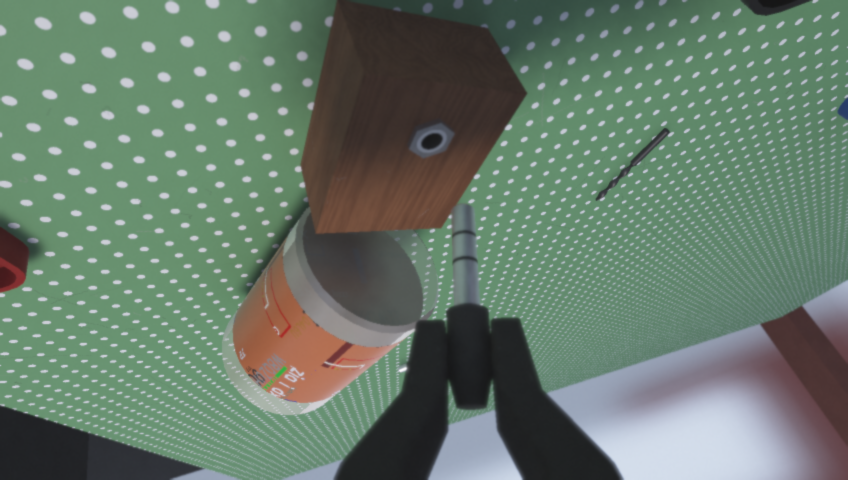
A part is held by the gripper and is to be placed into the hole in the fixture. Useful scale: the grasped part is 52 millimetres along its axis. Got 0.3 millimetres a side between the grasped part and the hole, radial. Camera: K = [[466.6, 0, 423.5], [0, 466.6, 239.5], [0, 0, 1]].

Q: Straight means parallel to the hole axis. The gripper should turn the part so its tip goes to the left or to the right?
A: So the tip goes to the left.
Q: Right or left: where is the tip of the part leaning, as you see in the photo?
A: right
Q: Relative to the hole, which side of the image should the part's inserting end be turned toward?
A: Left
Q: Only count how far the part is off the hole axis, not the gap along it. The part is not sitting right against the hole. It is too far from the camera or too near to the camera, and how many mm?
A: Too far from the camera, by 2.1 mm.
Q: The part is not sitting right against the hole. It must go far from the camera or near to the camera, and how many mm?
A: Near to the camera, by 2.1 mm.
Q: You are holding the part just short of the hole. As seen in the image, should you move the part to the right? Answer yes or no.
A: No
